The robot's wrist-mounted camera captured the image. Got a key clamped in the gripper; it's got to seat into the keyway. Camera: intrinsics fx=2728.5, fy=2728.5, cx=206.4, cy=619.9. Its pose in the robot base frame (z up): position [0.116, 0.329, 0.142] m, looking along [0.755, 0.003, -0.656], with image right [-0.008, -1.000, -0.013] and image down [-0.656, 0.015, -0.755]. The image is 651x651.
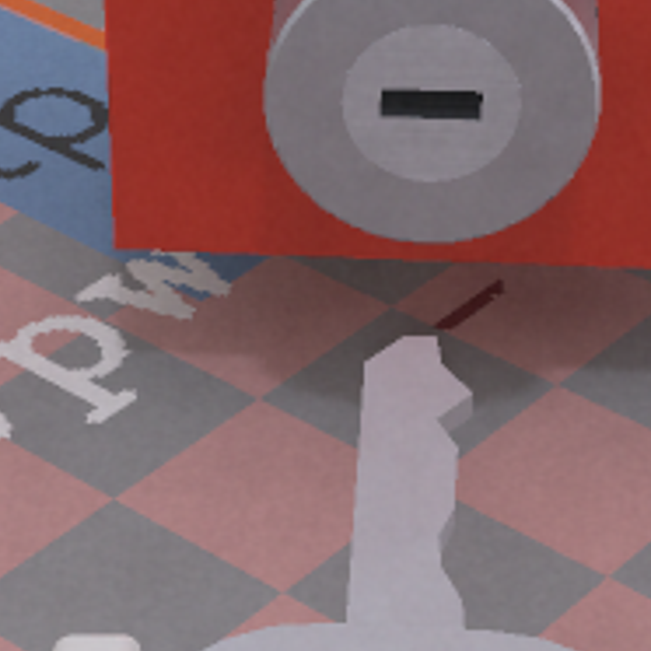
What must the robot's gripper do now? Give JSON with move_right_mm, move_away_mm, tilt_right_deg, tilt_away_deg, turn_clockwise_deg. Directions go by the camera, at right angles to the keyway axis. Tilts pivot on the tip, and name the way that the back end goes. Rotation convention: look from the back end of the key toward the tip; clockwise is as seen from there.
{"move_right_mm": 0.0, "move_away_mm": 0.0, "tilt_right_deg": 0, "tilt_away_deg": 0, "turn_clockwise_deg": 0}

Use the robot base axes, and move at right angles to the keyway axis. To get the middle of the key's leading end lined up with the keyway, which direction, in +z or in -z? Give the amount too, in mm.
0.0 mm

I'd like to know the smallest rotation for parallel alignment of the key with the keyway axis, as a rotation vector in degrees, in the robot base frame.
[0, 0, 0]

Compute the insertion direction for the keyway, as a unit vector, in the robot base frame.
[1.00, -0.09, 0.00]

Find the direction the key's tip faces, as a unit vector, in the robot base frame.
[1.00, -0.09, 0.00]

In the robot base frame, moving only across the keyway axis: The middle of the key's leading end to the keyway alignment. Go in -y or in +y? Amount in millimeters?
0.0 mm

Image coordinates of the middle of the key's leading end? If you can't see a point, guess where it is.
(419, 348)

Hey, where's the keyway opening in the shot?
(431, 104)

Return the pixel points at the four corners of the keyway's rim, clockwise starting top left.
(381, 88), (482, 91), (481, 120), (380, 116)

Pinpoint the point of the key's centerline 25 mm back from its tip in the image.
(408, 606)

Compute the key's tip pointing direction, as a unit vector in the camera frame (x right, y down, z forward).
[0.09, -0.65, 0.75]

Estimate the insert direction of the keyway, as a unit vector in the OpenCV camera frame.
[0.09, -0.65, 0.75]

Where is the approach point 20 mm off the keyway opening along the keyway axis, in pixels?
(423, 260)

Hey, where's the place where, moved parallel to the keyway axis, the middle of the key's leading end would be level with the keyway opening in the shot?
(431, 104)

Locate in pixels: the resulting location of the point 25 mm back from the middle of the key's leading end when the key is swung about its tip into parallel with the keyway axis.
(408, 606)

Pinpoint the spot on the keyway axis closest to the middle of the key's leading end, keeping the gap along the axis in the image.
(419, 348)

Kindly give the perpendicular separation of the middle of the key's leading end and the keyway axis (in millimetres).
0.0 mm
